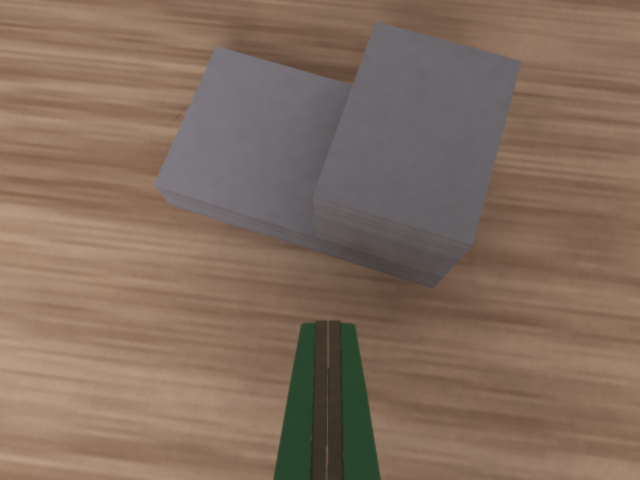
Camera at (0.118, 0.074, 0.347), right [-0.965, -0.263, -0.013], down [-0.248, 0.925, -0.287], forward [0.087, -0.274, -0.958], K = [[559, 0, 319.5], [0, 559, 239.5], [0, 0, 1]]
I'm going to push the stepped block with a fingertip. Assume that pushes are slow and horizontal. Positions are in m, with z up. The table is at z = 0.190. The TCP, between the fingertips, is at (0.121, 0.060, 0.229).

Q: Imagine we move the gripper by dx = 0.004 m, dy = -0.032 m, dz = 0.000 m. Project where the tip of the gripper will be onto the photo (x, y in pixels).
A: (349, 194)

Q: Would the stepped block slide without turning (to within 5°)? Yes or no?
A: Yes
